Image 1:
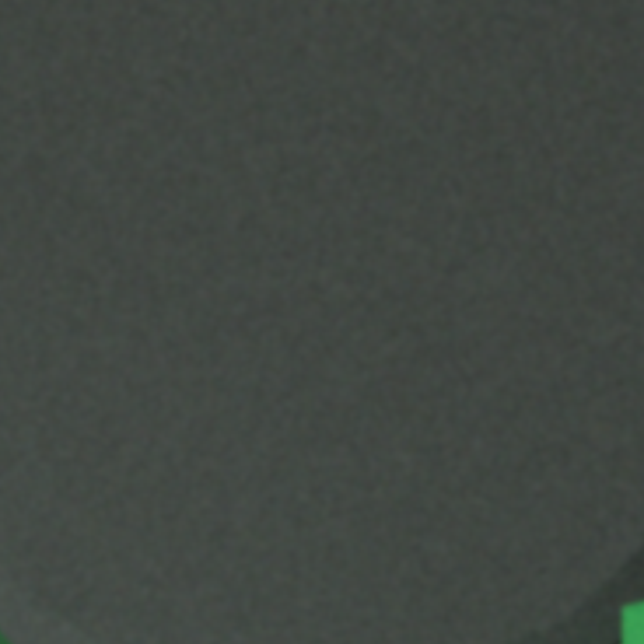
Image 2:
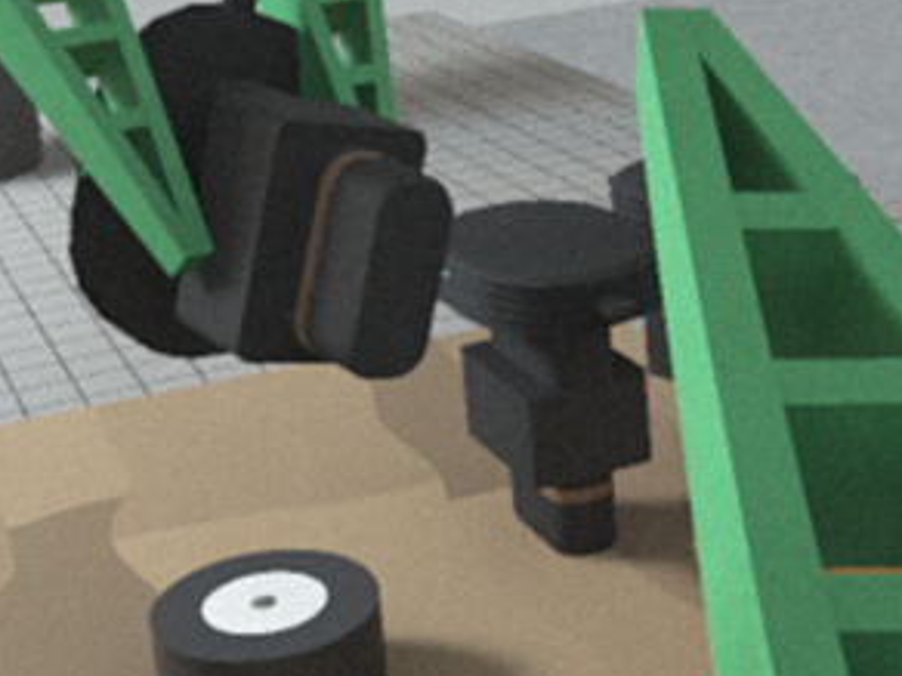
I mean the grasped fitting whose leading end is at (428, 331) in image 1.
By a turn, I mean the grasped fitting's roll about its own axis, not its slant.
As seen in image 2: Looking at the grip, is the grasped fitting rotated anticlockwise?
no
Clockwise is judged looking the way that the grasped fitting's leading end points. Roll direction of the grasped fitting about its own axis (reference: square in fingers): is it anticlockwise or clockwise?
anticlockwise
